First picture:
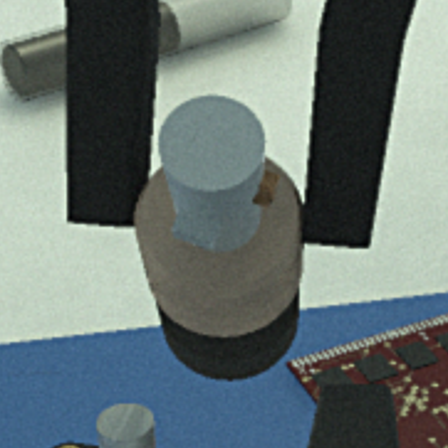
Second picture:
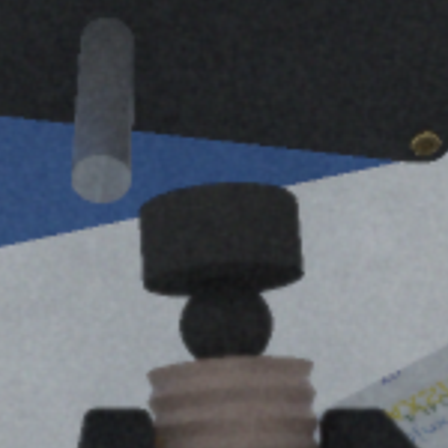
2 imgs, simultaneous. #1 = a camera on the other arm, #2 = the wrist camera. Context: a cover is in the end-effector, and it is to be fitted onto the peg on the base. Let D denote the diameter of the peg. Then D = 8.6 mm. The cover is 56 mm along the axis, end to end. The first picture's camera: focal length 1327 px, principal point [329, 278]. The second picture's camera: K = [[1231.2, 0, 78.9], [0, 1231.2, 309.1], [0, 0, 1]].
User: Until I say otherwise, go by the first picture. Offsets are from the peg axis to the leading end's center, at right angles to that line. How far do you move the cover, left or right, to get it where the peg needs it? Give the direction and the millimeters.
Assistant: 16.6 mm left
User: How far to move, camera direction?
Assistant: 4.3 mm toward the camera.
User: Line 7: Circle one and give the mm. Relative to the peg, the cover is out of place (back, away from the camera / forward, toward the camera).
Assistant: Back, away from the camera, 4.3 mm
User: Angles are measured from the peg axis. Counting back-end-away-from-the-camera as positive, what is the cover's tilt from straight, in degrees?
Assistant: -35 degrees
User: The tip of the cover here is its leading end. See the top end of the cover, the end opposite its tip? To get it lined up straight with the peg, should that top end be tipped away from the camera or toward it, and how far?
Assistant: Away from the camera, 35 degrees.
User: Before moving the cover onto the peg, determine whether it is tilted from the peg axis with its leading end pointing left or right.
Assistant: right
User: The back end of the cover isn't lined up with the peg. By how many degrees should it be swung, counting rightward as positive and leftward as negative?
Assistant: +3°
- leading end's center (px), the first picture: [230, 315]
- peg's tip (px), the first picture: [125, 421]
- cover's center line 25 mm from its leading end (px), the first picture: [223, 252]
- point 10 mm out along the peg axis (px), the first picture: [119, 368]
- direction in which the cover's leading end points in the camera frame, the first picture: [-0.03, 0.36, 0.93]
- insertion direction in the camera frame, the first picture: [-0.01, 0.83, 0.56]
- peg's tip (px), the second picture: [101, 179]
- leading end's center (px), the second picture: [217, 205]
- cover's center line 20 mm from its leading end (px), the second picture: [228, 359]
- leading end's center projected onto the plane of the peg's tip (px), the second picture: [212, 136]
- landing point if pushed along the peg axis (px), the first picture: [233, 394]
